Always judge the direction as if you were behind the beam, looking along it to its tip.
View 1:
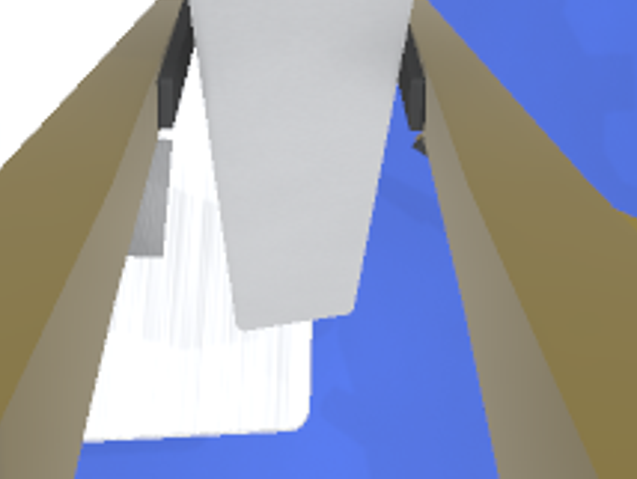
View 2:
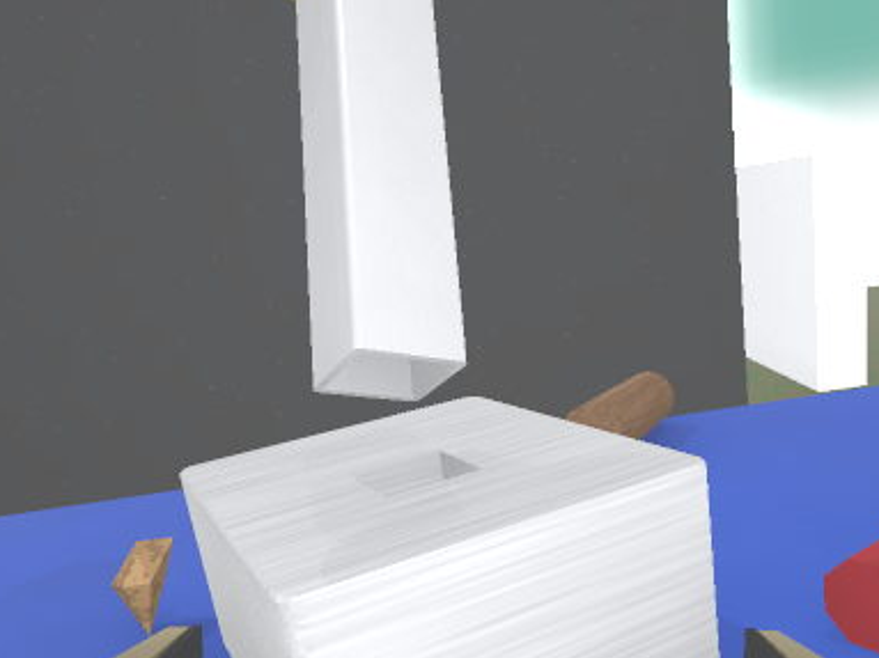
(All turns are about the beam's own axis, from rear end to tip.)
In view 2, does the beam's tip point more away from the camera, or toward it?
toward
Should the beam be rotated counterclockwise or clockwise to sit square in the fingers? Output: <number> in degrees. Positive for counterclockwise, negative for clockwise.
-8
